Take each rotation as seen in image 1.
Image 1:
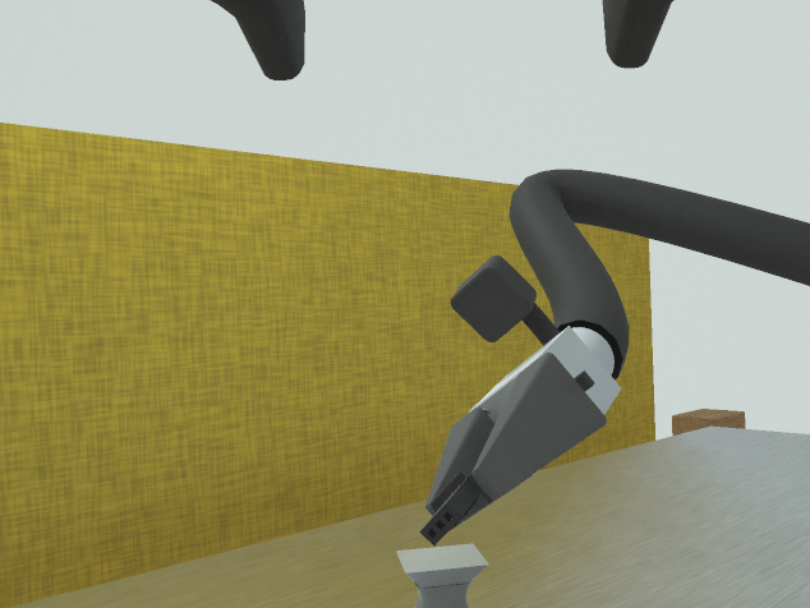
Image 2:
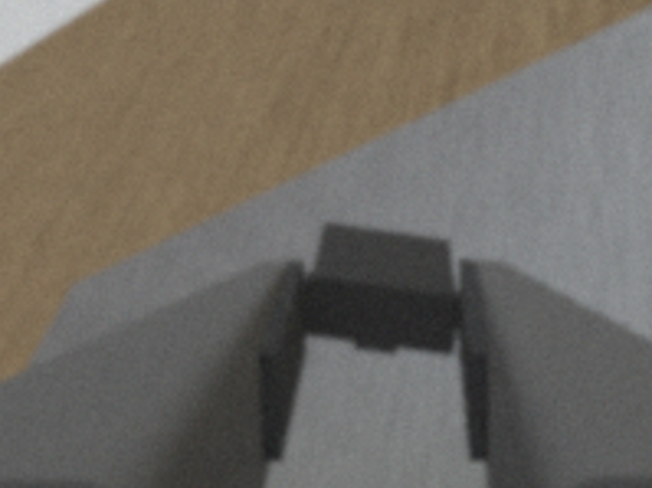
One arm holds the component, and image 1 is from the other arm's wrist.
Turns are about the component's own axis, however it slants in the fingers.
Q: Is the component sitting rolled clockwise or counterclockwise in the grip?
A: Counterclockwise
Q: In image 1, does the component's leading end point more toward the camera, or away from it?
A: Toward
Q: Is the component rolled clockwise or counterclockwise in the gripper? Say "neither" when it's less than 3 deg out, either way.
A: Counterclockwise
